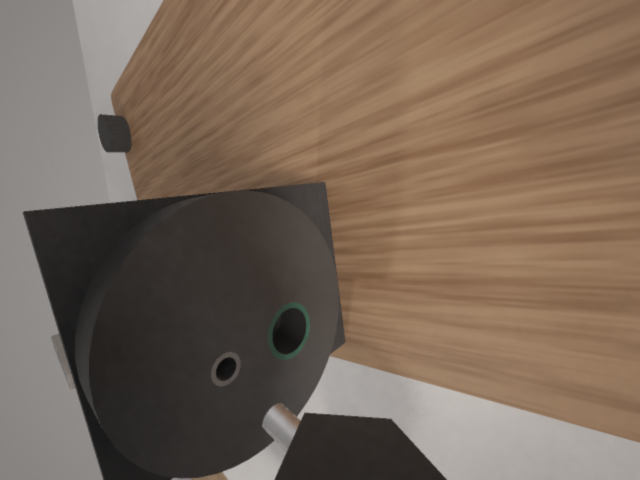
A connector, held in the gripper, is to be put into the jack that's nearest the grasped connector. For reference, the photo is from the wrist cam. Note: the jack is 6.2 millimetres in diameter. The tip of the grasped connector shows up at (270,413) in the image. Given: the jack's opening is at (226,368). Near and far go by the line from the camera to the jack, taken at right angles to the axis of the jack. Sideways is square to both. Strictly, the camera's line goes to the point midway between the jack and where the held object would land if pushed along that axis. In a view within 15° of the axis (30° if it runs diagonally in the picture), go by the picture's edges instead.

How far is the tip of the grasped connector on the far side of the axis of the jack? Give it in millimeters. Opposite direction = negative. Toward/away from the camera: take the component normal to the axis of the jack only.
-3
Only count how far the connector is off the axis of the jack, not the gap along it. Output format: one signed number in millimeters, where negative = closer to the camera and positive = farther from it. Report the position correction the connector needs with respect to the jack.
3
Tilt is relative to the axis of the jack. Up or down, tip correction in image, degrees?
Down 9°
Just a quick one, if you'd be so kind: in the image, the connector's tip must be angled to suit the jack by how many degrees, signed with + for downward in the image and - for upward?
+9°
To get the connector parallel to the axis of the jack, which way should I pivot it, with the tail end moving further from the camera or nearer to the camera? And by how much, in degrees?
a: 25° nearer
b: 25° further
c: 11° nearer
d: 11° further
c
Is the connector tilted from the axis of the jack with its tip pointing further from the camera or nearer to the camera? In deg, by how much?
11° nearer
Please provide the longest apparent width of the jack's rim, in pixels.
26
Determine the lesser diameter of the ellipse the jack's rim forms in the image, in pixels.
18
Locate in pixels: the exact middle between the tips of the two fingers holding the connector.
(342,459)
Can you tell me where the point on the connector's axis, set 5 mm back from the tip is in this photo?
(287,429)
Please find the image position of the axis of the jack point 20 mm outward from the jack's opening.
(272,396)
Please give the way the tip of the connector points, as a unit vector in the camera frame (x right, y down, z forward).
[-0.74, -0.26, 0.62]
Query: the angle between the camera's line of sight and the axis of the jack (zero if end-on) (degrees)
38
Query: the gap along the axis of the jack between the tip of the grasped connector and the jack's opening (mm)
25
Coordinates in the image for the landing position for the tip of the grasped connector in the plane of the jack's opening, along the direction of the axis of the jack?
(211,374)
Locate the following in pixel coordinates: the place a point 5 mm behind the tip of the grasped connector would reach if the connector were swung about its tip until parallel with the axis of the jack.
(287,424)
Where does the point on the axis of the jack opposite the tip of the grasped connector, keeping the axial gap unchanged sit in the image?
(286,405)
